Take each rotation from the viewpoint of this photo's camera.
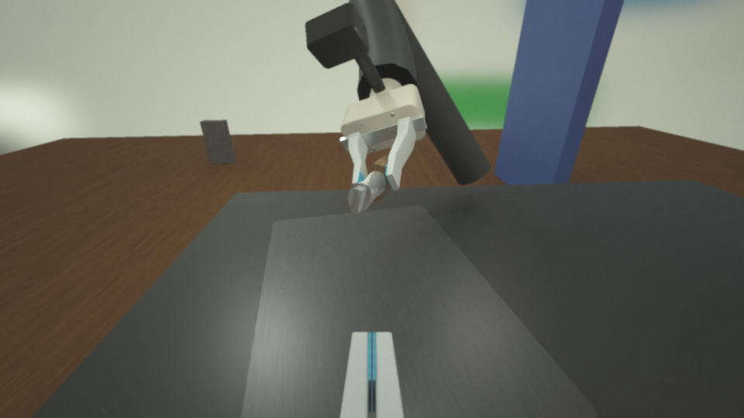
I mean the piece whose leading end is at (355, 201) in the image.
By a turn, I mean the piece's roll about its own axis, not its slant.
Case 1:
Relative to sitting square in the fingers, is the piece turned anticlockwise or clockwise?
clockwise
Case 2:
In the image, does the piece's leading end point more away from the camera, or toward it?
toward
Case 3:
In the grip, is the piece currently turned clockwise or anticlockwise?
clockwise
